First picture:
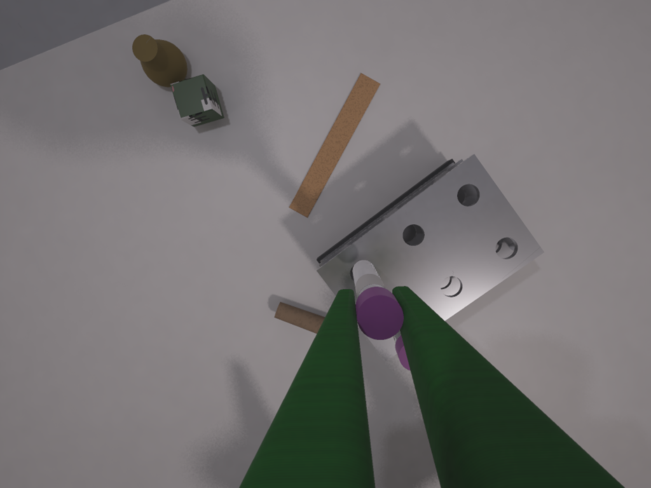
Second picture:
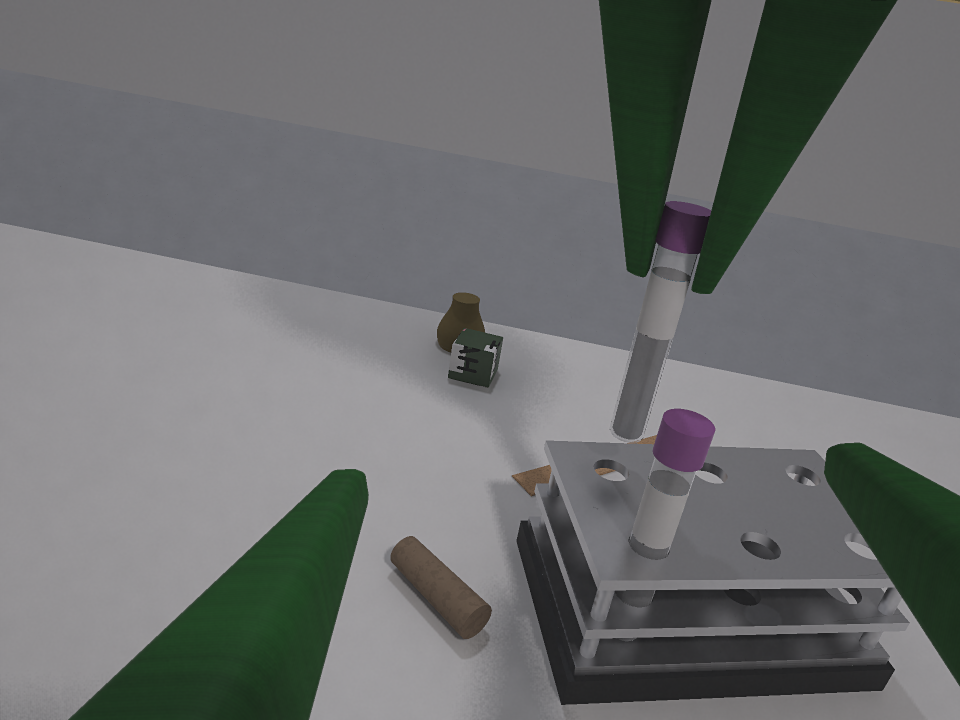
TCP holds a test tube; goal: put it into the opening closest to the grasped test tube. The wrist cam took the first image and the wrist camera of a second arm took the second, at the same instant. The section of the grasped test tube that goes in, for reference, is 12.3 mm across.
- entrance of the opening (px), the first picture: (360, 273)
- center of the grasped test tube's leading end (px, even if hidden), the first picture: (363, 270)
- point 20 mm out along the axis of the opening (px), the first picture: (362, 280)
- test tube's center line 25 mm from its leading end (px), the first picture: (366, 280)
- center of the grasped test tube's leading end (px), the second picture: (626, 433)
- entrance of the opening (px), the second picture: (611, 470)
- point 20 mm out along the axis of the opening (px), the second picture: (624, 422)
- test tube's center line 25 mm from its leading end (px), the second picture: (643, 372)
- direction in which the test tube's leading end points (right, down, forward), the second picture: [-0.15, 0.88, 0.46]
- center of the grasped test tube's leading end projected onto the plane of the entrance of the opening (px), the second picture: (617, 465)
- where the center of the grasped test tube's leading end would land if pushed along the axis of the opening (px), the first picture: (362, 266)
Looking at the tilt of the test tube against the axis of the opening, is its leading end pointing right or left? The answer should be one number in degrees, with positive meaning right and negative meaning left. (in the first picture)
0
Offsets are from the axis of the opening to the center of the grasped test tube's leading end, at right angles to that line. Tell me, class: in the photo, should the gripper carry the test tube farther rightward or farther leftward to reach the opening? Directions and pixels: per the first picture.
It should carry it farther leftward.
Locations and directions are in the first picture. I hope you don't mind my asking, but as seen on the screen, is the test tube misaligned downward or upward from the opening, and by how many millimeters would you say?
Upward, 4.3 mm
